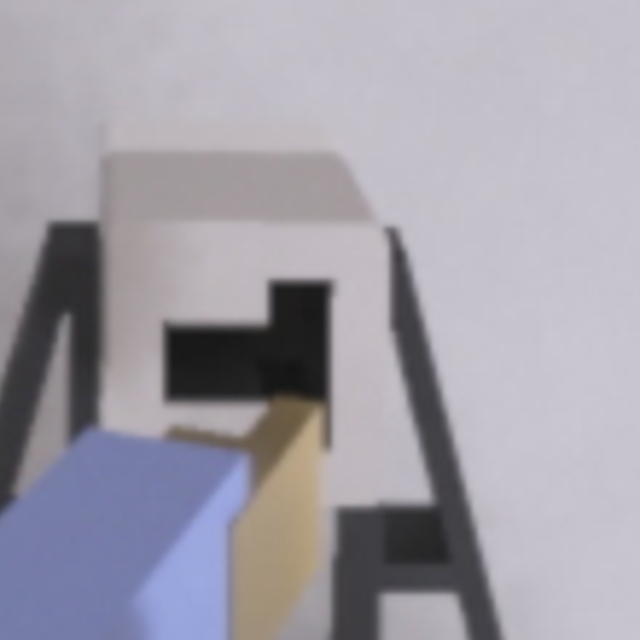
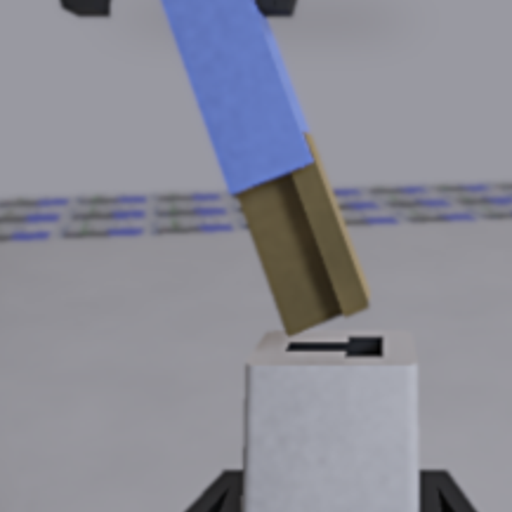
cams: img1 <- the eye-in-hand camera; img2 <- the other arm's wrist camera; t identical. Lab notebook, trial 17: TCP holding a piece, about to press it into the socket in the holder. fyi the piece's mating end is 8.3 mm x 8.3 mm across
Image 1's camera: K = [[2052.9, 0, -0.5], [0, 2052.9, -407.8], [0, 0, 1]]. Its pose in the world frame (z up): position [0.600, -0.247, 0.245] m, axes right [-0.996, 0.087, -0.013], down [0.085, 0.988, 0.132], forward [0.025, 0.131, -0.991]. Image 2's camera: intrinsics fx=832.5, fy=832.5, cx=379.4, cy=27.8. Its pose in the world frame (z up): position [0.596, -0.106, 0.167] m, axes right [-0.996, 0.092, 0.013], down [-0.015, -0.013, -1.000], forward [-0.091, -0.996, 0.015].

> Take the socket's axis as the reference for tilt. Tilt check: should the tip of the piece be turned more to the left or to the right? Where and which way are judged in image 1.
left
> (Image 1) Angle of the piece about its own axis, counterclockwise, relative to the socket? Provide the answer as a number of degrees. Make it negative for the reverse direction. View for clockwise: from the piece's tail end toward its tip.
0
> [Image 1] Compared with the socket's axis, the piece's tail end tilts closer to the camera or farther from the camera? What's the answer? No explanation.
Closer
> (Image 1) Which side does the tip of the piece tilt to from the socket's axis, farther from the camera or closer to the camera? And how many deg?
Farther, 6°
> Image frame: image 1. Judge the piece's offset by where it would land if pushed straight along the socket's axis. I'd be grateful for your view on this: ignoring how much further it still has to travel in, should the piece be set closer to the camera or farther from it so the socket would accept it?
closer
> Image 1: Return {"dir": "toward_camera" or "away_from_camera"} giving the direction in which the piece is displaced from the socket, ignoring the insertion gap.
{"dir": "away_from_camera"}
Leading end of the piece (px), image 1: (247, 467)
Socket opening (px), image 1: (247, 363)
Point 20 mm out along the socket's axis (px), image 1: (288, 521)
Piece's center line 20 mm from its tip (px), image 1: (123, 629)
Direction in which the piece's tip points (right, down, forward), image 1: [0.39, 0.03, 0.92]
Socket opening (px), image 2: (335, 346)
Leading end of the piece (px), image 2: (330, 317)
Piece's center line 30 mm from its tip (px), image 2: (223, 26)
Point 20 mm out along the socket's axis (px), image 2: (337, 142)
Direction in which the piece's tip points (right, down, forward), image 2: [0.37, 0.92, -0.16]
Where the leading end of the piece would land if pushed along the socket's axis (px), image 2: (330, 356)
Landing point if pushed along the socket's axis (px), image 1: (241, 441)
